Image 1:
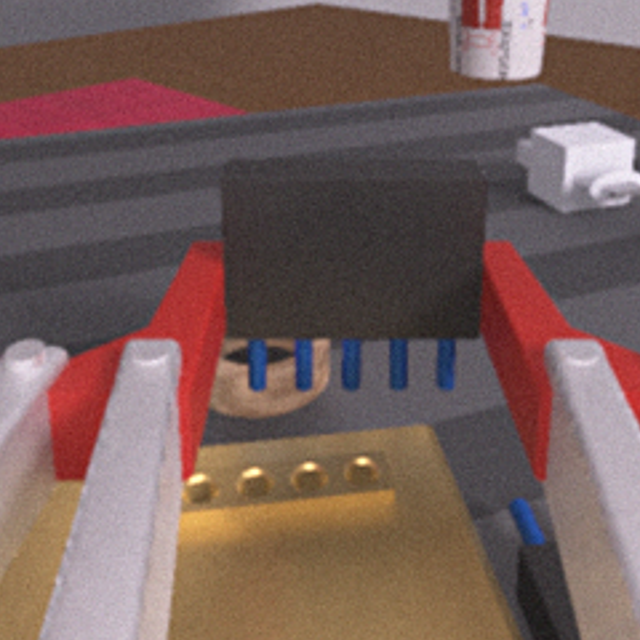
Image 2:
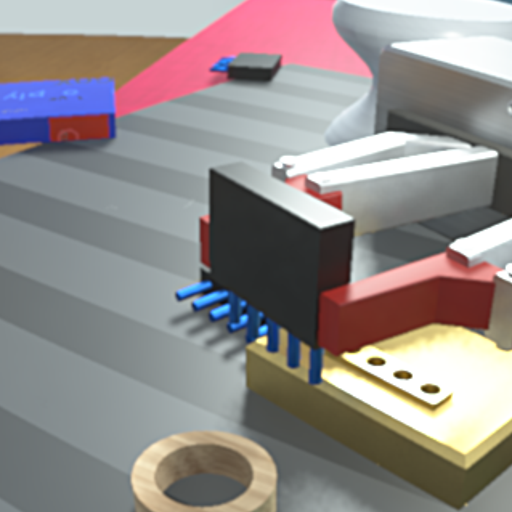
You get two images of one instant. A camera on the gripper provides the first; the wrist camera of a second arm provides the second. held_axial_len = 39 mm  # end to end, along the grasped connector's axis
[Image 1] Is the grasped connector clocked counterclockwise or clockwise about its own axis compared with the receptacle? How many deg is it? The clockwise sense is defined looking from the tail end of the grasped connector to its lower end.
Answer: clockwise, 8 degrees
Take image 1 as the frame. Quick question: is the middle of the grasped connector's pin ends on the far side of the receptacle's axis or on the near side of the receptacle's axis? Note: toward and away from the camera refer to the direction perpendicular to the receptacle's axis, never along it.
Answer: far side
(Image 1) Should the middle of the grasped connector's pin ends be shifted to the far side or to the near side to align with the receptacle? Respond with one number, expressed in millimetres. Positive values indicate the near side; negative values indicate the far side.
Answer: +19.2
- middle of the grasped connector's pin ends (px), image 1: (351, 385)
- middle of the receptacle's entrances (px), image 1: (255, 483)
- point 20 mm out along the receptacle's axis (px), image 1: (252, 362)
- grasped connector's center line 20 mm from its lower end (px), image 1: (352, 279)
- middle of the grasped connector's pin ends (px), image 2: (272, 350)
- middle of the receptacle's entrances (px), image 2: (376, 361)
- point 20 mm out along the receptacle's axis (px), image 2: (383, 286)
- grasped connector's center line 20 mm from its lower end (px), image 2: (274, 273)
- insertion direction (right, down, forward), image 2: [-0.08, 0.89, 0.46]
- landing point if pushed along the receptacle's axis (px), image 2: (272, 359)
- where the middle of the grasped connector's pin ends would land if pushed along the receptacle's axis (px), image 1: (351, 398)
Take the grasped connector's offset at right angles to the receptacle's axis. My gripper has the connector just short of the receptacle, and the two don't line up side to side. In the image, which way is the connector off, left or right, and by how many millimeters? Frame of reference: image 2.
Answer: Left, 24.5 mm
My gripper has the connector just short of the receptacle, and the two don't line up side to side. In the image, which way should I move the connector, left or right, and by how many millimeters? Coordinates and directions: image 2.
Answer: Right, 24.5 mm
